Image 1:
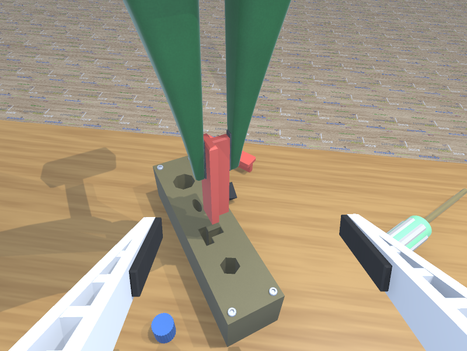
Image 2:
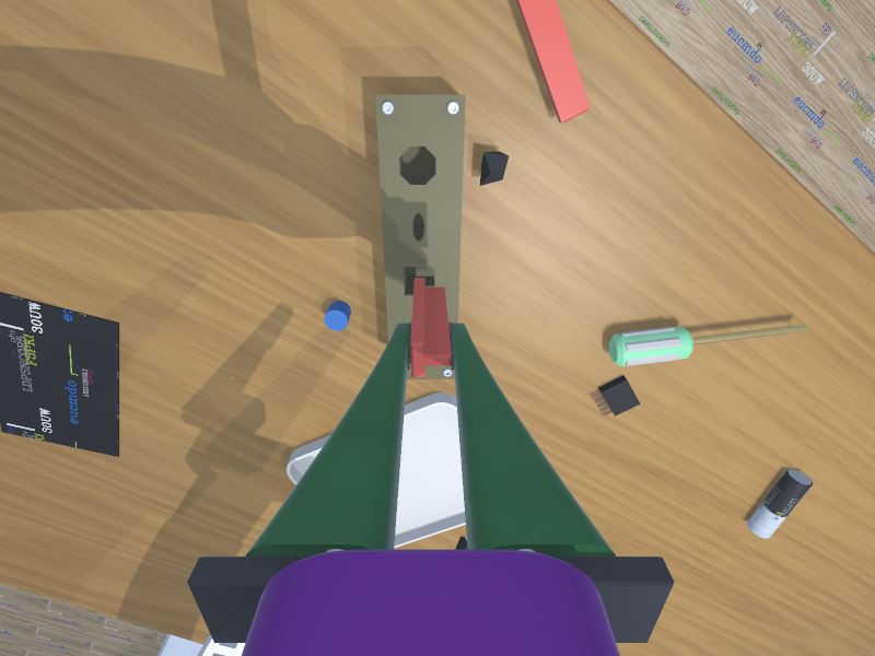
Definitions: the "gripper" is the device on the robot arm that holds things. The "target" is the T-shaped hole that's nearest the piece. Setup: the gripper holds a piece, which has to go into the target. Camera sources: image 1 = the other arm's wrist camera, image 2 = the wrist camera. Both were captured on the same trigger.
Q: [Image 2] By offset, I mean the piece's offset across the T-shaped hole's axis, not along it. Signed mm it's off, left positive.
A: -6 mm

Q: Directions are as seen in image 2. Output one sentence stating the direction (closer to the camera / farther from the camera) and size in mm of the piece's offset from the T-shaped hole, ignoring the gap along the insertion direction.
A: The piece is 2 mm closer to the camera.
